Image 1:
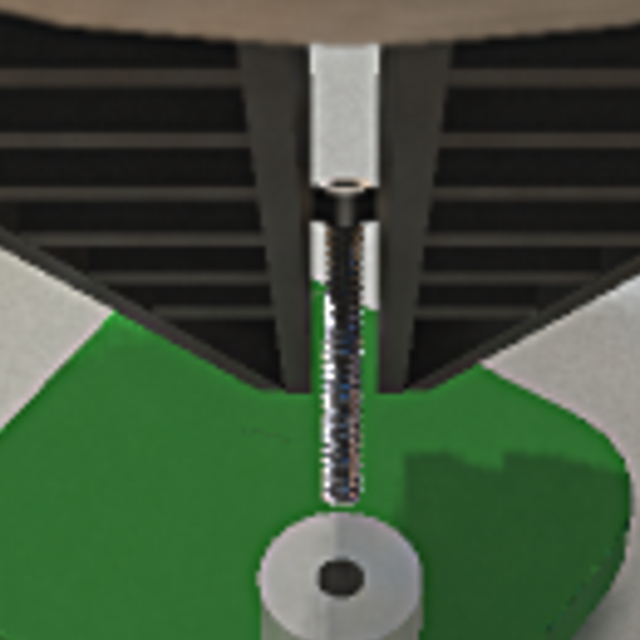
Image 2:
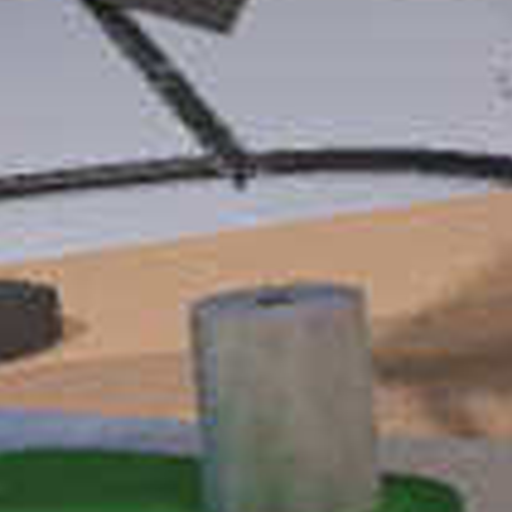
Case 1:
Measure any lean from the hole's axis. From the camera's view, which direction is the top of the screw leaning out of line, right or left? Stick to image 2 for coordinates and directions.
Left
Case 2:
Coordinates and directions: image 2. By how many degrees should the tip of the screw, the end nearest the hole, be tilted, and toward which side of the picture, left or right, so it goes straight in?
33° to the left
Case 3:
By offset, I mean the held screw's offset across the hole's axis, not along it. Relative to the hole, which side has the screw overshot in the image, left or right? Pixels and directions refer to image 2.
Left
